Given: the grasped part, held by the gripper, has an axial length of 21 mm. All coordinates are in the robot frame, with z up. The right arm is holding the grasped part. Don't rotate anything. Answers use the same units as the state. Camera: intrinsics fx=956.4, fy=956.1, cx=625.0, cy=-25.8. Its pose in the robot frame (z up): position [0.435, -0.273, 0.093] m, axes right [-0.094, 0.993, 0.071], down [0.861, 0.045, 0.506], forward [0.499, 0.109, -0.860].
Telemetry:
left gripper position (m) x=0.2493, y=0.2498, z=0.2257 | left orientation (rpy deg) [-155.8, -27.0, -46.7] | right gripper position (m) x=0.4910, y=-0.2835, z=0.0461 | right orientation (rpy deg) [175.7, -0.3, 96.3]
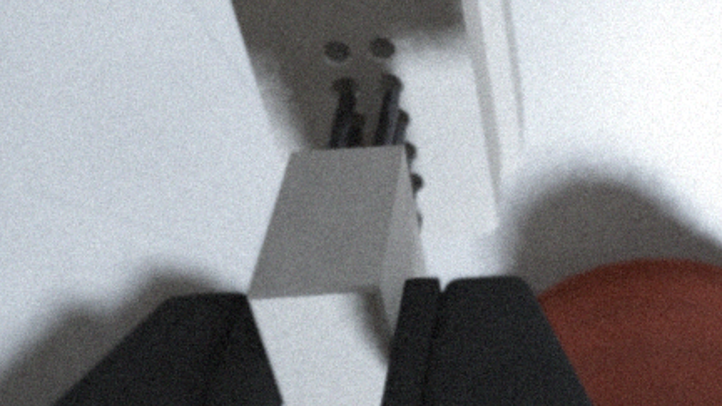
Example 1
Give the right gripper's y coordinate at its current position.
-0.2835
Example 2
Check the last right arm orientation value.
[175.7, -0.3, 96.3]
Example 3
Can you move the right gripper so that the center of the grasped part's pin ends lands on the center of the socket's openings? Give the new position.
x=0.4870, y=-0.2840, z=0.0457
